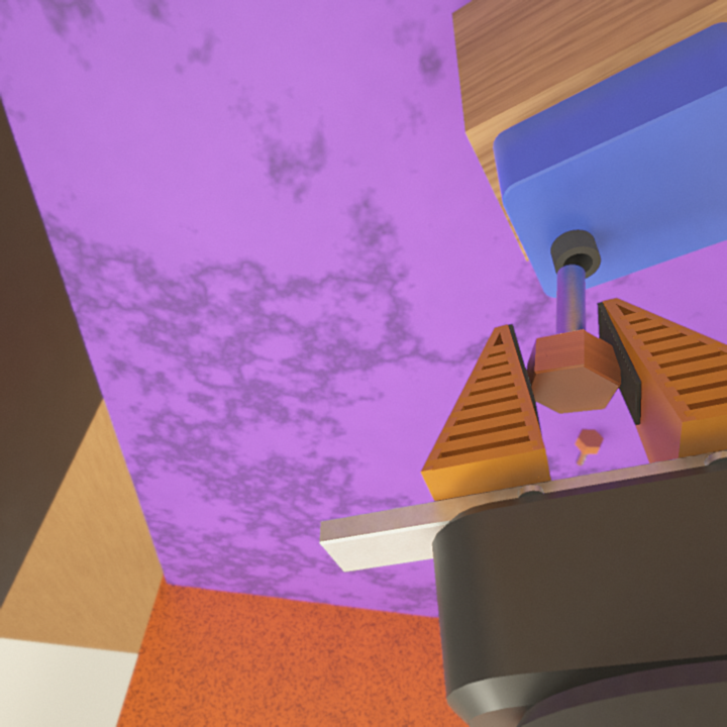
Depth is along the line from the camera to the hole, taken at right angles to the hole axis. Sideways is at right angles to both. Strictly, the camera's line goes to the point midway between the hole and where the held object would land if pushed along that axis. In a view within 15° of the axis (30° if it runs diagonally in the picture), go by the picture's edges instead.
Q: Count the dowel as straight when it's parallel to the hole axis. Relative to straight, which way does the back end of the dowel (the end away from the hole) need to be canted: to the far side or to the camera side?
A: Camera side

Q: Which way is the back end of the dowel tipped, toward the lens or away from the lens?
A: Away from the lens

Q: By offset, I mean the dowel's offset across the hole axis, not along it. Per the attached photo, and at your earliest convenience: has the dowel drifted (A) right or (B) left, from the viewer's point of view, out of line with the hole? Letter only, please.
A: B

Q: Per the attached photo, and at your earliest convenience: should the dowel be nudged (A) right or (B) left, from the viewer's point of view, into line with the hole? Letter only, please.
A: A

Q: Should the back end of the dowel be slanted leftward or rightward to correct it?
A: It should be slanted rightward.

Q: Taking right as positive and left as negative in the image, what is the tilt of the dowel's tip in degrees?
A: 10°
